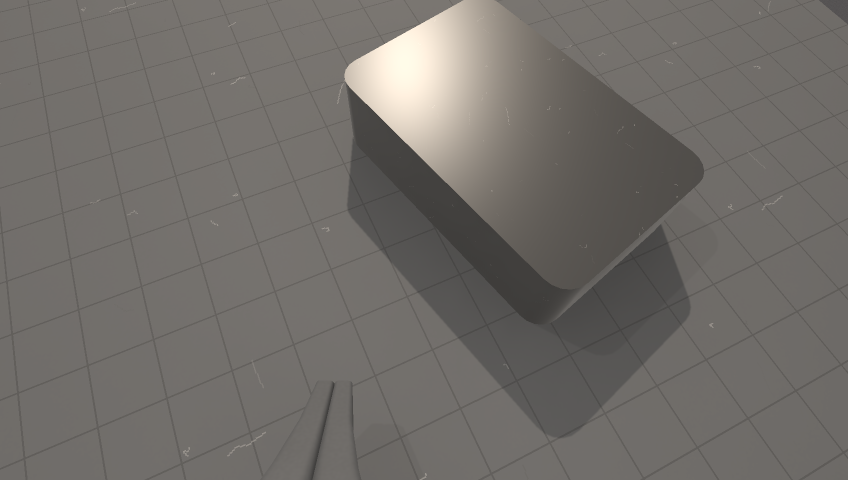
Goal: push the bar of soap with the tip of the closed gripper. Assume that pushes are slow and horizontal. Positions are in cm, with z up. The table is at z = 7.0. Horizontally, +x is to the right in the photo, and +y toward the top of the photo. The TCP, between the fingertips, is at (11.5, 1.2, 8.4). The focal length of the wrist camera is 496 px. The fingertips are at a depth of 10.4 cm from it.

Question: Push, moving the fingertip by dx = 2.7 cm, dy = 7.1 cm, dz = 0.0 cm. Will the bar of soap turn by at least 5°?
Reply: Yes

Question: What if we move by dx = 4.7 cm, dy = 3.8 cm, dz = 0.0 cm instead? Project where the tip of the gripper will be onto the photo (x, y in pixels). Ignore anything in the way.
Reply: (540, 244)

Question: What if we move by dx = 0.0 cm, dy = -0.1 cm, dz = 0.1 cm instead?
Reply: (335, 406)

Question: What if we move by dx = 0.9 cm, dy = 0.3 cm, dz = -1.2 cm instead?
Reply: (381, 396)
